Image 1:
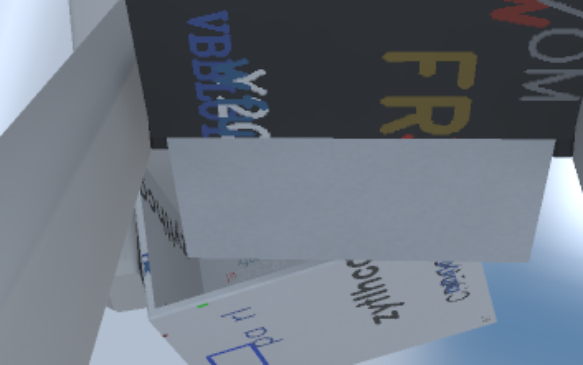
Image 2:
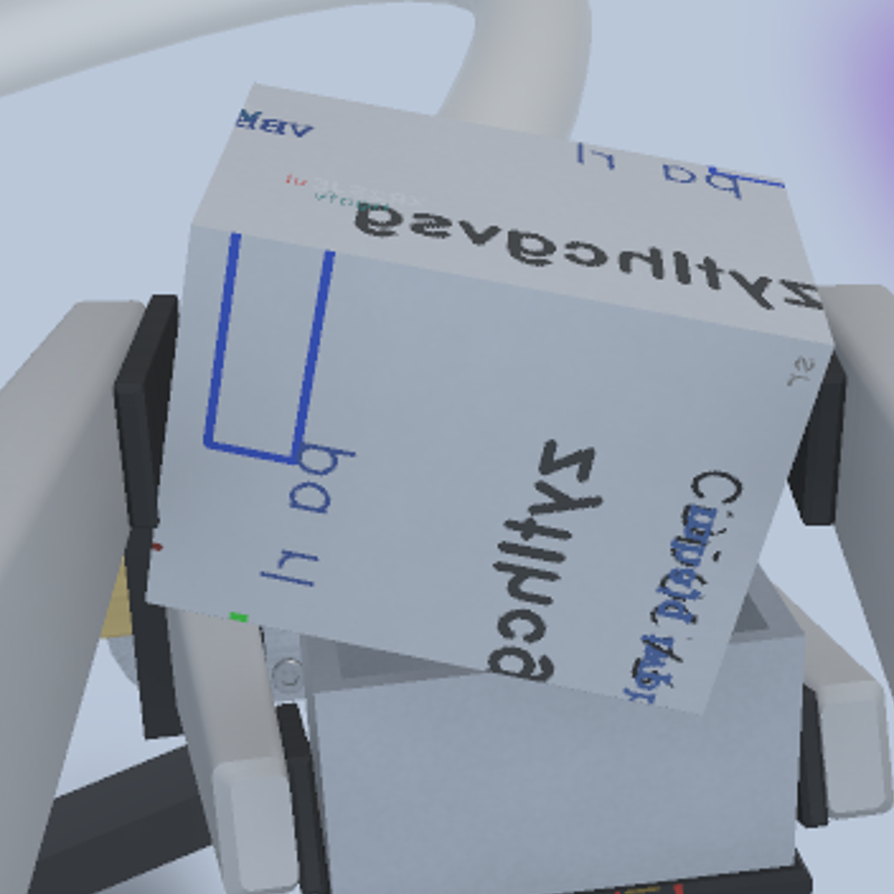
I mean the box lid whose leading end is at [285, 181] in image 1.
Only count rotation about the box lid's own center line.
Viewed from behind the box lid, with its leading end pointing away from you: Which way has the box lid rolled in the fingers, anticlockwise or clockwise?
clockwise
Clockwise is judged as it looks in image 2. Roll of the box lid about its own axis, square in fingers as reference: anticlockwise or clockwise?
clockwise
